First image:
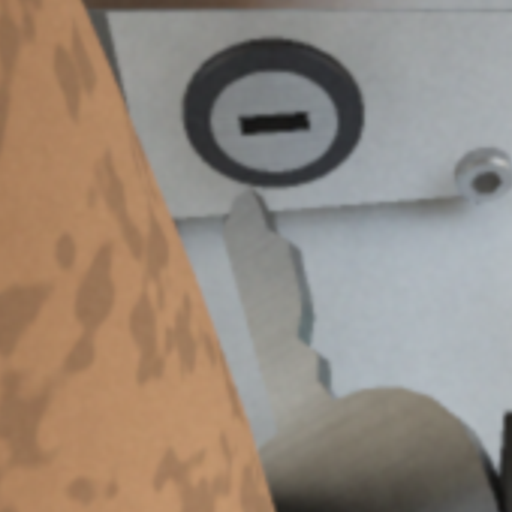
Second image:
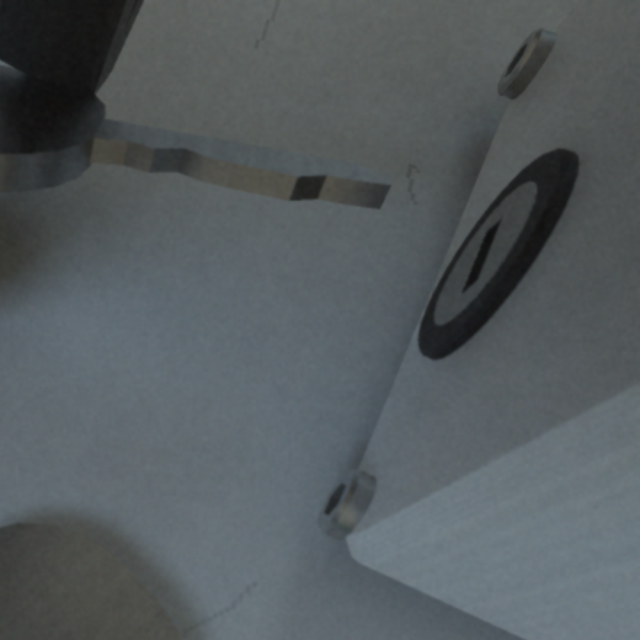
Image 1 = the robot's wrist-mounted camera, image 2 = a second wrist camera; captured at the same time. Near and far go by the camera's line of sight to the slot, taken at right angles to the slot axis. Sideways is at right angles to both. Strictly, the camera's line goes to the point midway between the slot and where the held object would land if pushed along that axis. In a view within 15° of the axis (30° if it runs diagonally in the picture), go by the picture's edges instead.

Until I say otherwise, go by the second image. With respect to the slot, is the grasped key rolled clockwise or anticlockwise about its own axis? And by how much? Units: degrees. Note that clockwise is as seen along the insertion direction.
anticlockwise, 30.1°

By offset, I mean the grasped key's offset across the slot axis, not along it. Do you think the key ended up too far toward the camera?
No

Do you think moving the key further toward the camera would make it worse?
No

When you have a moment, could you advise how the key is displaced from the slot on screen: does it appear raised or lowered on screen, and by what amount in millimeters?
Raised, 1.8 mm

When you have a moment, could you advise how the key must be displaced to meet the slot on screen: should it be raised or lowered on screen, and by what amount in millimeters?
Lowered, 1.8 mm

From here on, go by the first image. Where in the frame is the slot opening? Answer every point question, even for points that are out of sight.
[274, 123]

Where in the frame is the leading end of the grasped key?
[248, 198]

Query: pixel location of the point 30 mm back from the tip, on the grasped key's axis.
[325, 452]

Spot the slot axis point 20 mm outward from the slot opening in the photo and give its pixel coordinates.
[284, 272]

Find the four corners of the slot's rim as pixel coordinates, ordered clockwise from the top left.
[238, 116], [308, 110], [310, 130], [241, 135]

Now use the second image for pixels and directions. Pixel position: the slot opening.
[482, 256]

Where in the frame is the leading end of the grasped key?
[384, 193]

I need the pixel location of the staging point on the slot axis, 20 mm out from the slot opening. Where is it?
[266, 171]

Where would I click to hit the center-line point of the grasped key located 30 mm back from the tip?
[64, 135]

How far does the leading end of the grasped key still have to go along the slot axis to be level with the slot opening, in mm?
9.6 mm

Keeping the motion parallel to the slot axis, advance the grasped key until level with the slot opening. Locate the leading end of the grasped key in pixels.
[488, 233]

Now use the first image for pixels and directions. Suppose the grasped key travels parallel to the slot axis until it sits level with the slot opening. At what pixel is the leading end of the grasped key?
[245, 130]
